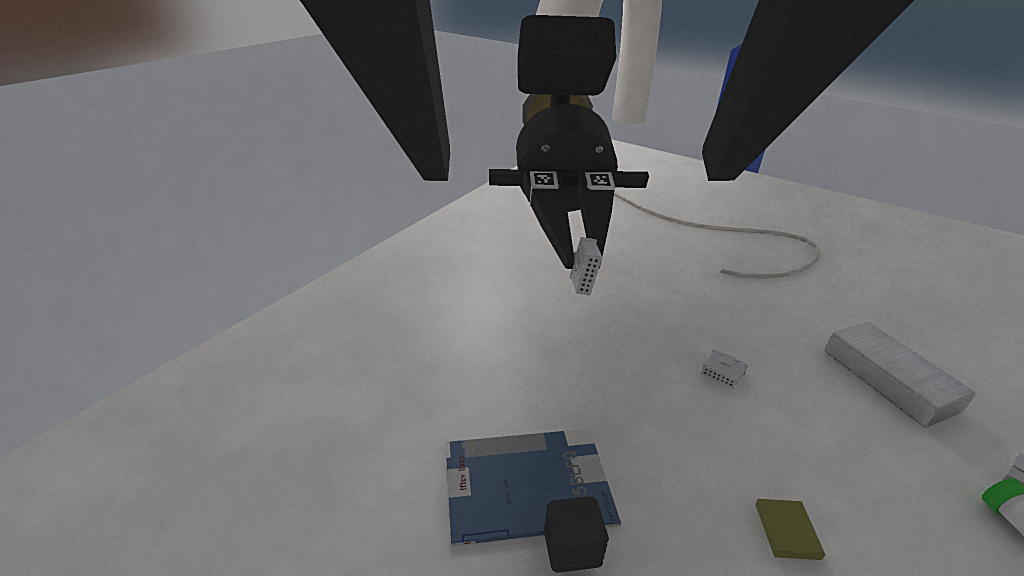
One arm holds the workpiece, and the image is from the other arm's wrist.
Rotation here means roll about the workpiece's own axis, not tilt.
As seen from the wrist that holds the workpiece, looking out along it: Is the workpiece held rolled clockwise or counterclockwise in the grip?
Counterclockwise
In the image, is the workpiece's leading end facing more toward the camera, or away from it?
Toward
